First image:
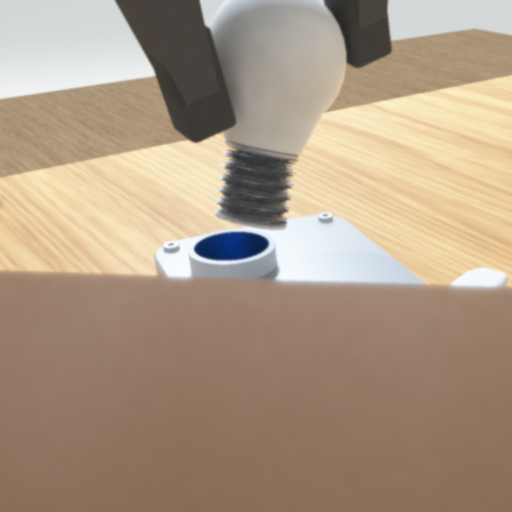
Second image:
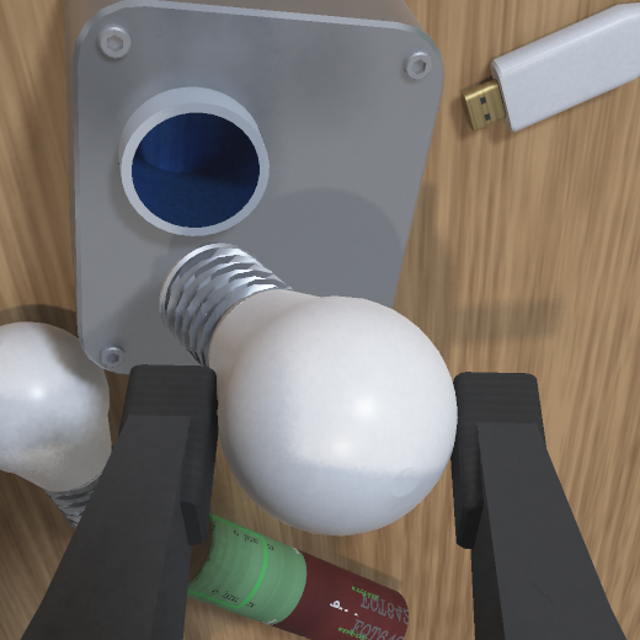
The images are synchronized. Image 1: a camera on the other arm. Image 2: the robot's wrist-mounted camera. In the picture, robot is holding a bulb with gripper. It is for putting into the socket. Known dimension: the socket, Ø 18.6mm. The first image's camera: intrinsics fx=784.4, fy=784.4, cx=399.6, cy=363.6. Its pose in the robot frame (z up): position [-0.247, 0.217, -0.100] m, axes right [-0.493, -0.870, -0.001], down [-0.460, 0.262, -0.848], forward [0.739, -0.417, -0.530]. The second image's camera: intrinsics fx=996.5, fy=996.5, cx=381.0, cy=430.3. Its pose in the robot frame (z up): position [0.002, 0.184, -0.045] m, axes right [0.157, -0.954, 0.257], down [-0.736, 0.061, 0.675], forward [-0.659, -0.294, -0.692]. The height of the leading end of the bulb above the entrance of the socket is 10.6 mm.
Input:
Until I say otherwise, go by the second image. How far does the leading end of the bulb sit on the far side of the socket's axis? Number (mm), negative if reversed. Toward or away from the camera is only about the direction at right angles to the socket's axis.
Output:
13.5
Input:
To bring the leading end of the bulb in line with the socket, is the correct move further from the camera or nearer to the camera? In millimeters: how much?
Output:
nearer, 13.5 mm
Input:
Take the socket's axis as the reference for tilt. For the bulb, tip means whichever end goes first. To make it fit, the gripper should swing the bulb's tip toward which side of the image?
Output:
Right
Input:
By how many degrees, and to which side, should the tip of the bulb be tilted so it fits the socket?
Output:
20° to the right
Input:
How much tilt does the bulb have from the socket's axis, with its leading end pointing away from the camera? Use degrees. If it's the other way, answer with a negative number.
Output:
3
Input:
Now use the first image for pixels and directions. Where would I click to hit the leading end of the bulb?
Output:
(250, 222)
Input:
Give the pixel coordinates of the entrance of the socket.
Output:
(231, 245)
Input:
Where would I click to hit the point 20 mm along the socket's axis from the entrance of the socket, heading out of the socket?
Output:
(221, 166)
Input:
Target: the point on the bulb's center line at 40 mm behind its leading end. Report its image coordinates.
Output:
(280, 37)
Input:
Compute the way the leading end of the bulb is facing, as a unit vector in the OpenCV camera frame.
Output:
[-0.21, 0.94, 0.27]
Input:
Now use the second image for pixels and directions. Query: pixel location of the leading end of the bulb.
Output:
(209, 292)
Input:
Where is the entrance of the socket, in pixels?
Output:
(196, 172)
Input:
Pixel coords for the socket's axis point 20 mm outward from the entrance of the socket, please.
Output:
(216, 247)
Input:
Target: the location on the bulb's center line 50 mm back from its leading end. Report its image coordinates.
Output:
(403, 479)
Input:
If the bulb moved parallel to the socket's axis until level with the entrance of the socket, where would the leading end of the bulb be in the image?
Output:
(200, 252)
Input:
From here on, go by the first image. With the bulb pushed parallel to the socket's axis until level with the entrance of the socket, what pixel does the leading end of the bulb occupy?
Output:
(255, 265)
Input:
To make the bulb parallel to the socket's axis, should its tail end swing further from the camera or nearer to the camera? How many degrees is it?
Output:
nearer, 13 degrees
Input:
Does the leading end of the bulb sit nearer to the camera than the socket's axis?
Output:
yes
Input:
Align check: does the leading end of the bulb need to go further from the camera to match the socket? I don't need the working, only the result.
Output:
yes
